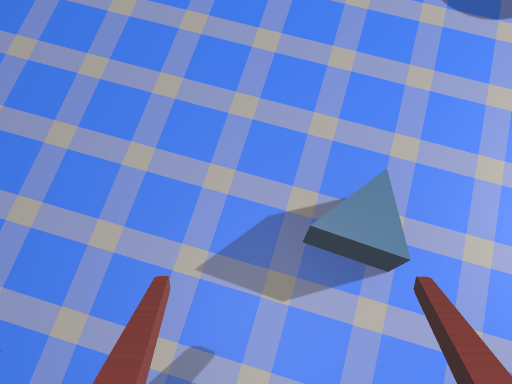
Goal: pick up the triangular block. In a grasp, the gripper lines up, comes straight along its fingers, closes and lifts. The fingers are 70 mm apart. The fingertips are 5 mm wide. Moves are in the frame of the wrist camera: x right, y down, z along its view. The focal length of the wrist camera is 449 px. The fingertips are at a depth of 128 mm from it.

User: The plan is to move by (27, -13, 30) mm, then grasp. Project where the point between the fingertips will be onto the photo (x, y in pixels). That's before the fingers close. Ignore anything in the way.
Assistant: (361, 227)

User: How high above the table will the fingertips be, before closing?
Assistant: 18 mm

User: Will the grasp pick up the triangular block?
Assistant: Yes
